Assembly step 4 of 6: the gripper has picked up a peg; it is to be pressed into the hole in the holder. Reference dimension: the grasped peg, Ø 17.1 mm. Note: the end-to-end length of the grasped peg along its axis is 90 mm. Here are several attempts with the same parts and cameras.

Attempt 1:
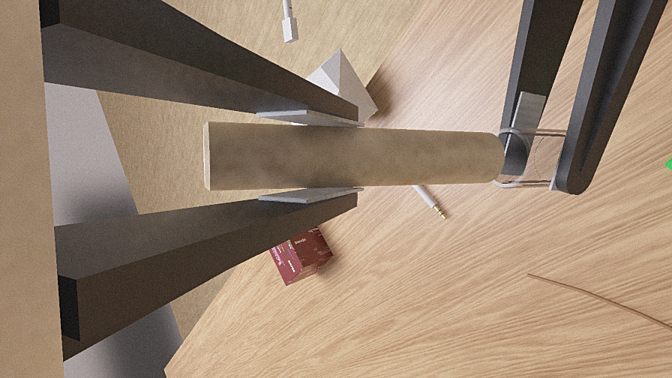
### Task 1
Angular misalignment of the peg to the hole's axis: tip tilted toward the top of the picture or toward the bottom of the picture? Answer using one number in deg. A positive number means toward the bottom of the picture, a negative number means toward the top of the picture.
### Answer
0.0
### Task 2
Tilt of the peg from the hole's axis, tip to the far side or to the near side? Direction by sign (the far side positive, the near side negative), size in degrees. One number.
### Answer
0.0
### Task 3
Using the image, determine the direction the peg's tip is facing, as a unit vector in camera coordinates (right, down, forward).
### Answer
[0.93, -0.03, 0.36]

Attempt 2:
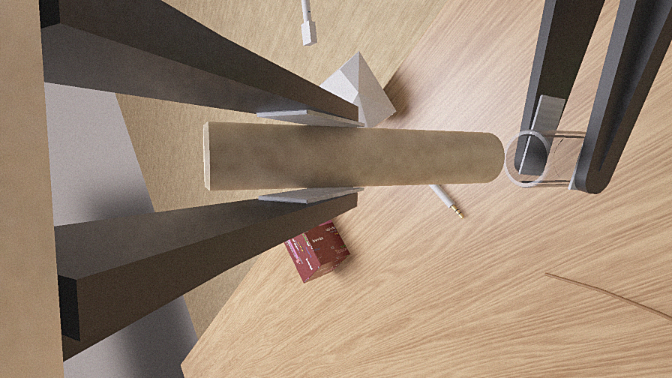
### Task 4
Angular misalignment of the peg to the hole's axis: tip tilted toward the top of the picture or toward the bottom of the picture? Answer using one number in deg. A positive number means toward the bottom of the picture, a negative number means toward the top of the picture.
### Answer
0.0
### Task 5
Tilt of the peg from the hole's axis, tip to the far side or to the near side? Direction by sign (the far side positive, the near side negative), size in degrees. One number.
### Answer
2.0
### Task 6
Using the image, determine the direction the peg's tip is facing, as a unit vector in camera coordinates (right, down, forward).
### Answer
[0.93, -0.03, 0.36]

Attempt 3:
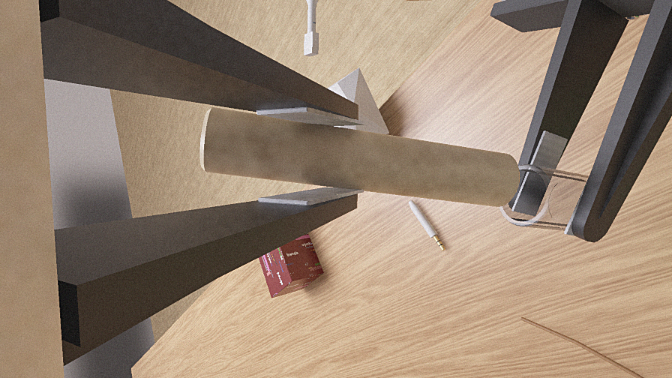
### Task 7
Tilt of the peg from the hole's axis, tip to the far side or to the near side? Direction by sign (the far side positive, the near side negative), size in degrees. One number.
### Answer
-9.3
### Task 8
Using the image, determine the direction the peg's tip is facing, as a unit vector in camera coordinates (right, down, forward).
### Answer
[0.97, 0.12, 0.21]

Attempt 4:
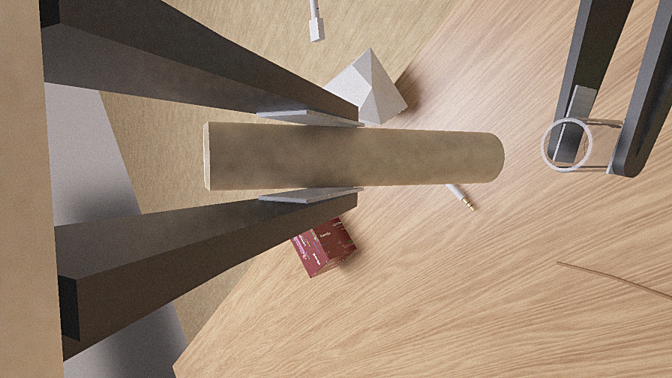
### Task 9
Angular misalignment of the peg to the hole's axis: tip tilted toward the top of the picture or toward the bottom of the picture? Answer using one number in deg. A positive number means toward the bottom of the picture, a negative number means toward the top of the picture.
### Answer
0.0
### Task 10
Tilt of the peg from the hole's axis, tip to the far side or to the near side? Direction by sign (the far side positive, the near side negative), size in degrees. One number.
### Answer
0.0
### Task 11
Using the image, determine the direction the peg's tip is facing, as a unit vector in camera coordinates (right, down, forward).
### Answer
[0.93, -0.03, 0.36]

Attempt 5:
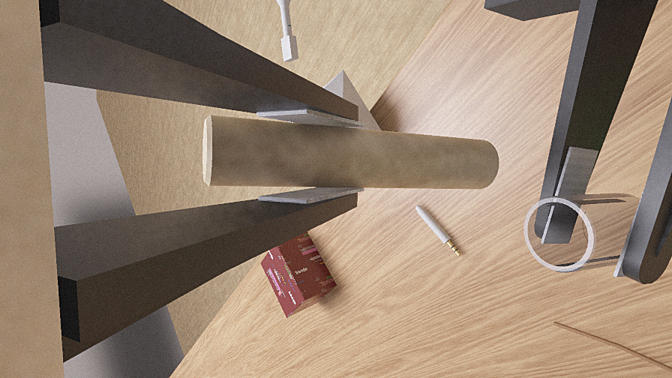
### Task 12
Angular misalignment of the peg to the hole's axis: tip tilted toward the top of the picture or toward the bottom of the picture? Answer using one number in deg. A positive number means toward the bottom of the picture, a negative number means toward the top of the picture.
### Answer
2.0
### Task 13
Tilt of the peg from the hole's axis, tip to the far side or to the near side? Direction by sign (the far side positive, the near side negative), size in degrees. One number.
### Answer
3.2
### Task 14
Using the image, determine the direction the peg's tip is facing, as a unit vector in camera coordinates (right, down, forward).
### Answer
[0.91, 0.01, 0.41]

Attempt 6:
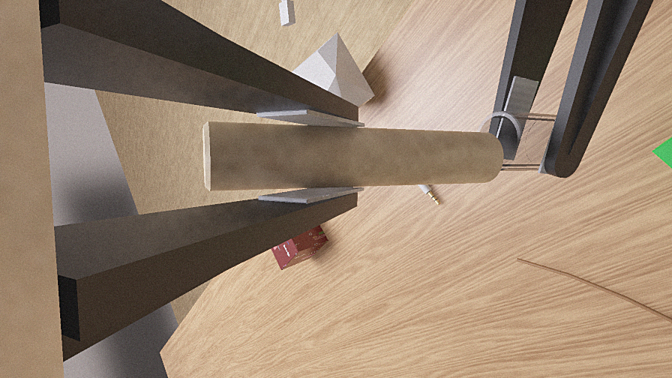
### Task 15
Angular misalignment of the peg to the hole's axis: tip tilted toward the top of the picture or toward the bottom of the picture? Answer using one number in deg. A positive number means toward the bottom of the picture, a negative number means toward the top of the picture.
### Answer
0.0
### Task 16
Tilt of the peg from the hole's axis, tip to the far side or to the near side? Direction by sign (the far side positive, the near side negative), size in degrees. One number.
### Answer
0.0
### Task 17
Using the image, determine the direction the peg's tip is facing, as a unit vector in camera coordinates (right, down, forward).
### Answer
[0.93, -0.03, 0.37]

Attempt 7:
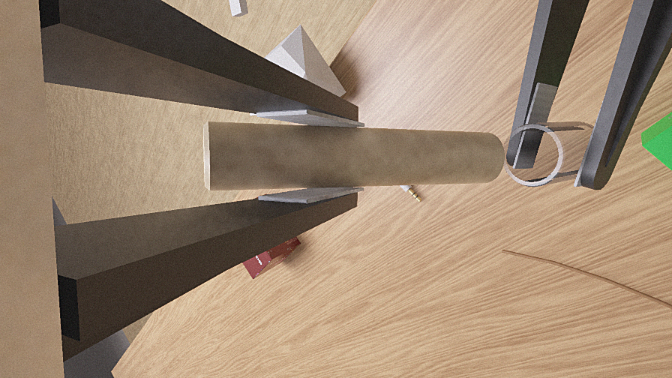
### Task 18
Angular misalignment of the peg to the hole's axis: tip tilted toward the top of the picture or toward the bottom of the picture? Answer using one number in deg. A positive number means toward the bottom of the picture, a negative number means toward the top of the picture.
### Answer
5.4
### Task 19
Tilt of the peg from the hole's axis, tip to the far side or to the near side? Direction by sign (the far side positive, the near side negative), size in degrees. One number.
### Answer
-9.2
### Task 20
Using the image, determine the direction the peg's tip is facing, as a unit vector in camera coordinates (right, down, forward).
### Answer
[0.93, -0.03, 0.36]

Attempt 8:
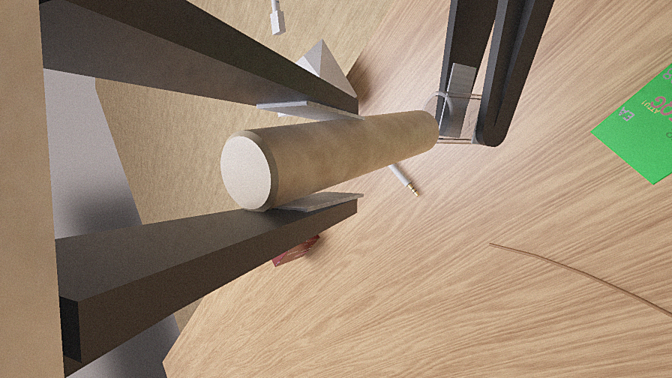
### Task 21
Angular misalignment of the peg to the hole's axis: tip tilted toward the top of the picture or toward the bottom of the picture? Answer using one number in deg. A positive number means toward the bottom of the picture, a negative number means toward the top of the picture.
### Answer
-5.4
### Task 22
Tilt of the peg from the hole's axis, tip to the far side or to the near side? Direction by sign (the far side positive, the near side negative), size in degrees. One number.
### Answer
33.6
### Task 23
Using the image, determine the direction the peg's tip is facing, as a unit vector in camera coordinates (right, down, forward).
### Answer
[0.58, -0.22, 0.78]
